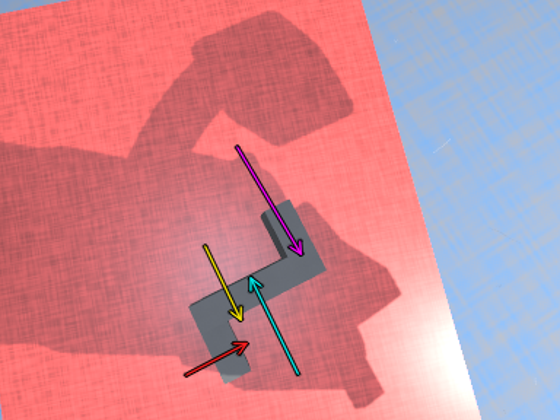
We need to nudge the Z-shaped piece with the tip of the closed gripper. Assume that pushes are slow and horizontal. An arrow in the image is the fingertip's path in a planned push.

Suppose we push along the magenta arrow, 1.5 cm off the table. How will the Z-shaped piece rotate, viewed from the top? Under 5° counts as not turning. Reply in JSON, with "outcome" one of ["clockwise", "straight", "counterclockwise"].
{"outcome": "clockwise"}
